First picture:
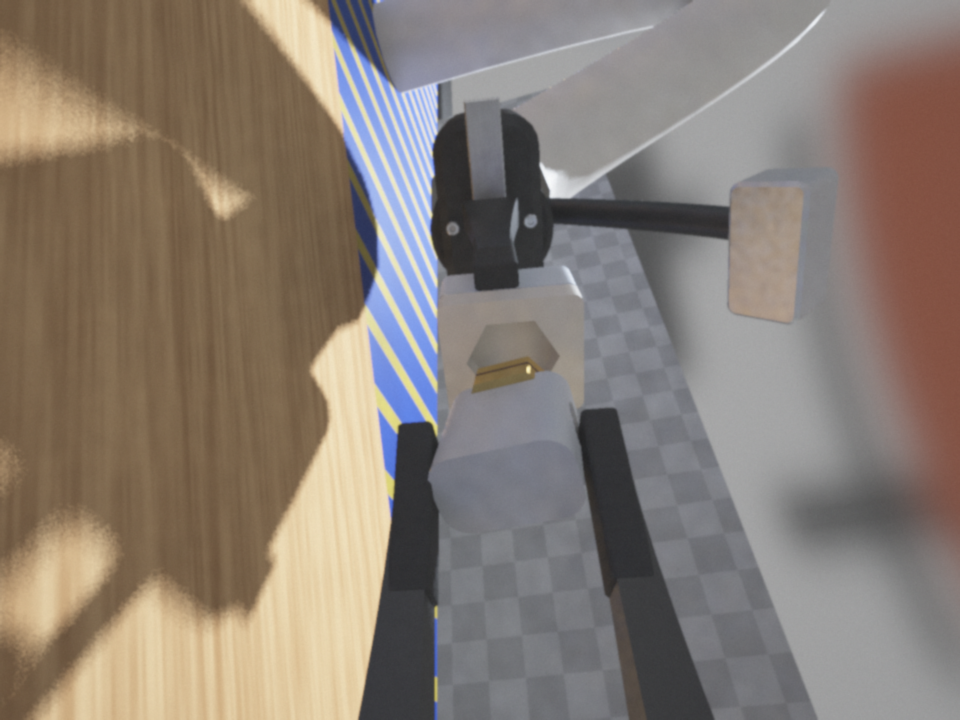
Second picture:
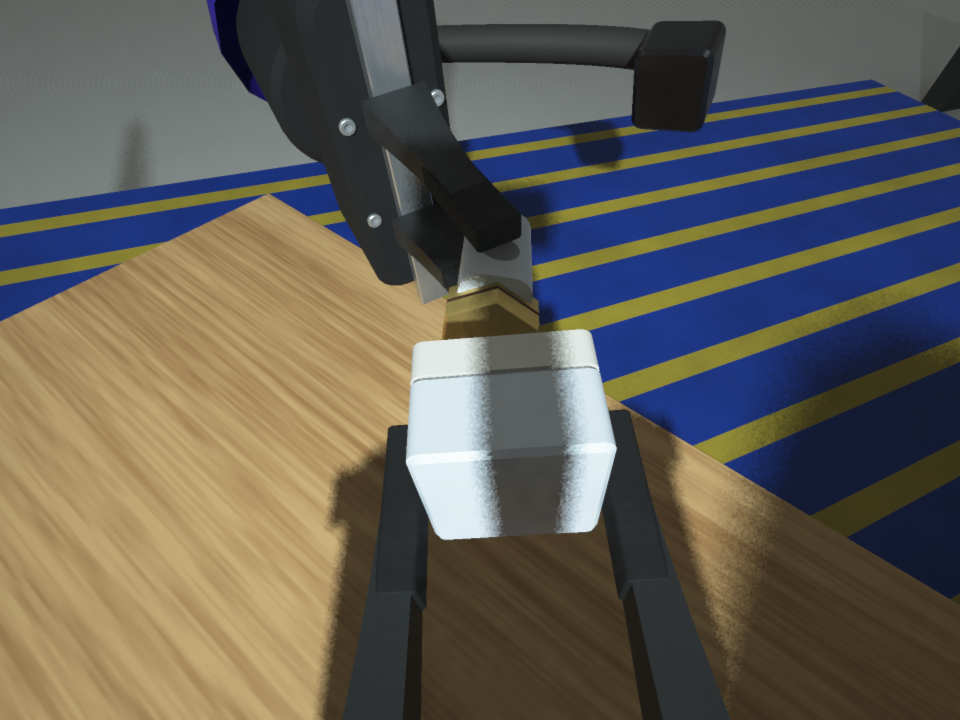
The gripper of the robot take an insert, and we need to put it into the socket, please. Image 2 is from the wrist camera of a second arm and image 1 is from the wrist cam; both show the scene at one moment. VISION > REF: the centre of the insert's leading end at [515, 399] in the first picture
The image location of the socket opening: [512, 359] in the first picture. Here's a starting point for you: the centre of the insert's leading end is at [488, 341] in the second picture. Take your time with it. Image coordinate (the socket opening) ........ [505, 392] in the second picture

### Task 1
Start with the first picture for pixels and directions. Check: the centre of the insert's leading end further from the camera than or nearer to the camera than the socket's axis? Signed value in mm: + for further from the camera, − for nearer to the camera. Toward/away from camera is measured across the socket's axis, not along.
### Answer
2.9
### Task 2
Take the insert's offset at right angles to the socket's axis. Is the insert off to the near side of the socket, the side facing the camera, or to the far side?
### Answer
far
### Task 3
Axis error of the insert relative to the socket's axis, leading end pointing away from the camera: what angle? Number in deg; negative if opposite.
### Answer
5
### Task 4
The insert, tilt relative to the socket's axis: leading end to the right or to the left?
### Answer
Right
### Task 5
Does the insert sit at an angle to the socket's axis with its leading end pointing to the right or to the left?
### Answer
Right
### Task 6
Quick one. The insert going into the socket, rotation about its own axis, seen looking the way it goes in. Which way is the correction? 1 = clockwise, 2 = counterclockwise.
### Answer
1
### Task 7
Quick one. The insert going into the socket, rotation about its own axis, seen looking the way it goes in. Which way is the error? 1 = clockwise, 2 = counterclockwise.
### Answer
2
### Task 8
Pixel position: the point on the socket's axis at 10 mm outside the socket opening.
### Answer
[515, 379]
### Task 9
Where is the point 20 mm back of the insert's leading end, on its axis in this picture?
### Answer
[510, 445]
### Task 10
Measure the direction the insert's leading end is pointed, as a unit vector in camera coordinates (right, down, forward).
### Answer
[0.13, -0.40, 0.91]
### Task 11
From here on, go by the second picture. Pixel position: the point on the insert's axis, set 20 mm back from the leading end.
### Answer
[491, 286]
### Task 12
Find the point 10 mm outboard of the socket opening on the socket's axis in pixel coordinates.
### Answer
[502, 354]
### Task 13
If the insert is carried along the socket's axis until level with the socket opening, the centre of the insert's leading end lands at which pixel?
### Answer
[491, 394]
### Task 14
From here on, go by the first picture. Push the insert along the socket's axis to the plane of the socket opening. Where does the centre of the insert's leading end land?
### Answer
[512, 370]
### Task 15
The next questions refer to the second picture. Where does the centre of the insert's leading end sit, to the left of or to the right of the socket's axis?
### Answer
Left
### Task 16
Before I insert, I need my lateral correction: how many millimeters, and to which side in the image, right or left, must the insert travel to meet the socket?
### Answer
3.0 mm, right
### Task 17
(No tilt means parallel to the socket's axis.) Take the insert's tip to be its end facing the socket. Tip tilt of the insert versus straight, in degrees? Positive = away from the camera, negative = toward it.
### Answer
-6°
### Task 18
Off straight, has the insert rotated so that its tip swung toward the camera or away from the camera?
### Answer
Toward the camera
